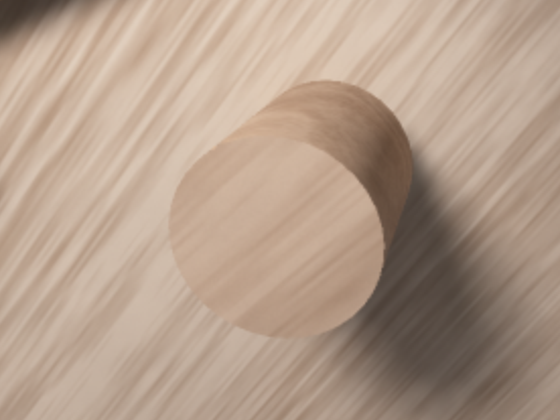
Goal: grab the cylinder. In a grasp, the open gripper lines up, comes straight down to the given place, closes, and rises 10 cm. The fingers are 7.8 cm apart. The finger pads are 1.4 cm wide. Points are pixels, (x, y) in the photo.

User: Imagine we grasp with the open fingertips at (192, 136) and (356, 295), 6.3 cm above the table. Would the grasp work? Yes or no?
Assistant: Yes
